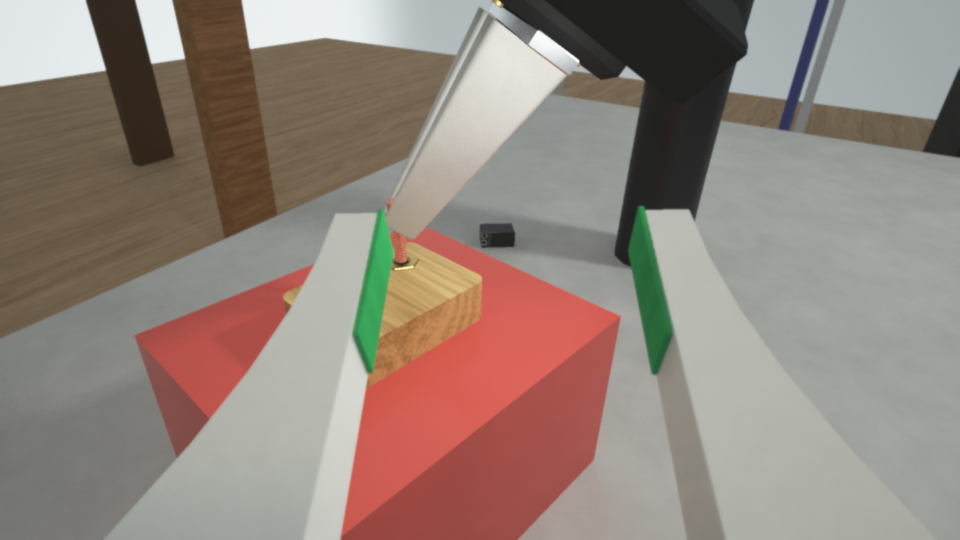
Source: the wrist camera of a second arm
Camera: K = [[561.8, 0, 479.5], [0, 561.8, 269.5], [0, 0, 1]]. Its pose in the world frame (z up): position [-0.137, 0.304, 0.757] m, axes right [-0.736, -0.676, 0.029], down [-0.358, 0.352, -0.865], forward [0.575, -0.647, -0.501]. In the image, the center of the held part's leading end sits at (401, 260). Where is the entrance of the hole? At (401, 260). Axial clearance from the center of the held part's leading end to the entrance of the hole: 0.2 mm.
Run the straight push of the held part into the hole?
Yes. It's lined up and straight, so slide it straight in.
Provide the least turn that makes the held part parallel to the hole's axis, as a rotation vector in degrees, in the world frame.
[0, 0, 0]
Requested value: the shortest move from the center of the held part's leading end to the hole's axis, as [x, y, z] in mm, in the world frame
[-0.1, 0.0, 0.0]
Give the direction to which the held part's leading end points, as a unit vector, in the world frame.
[0.00, 0.00, -1.00]
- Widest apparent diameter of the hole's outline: 15 px
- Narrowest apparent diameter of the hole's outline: 7 px
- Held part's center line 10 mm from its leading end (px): (400, 242)
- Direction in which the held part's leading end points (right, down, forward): [-0.03, 0.86, 0.50]
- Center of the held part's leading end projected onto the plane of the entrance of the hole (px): (401, 260)
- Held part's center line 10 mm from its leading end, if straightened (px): (400, 242)
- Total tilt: 0 deg
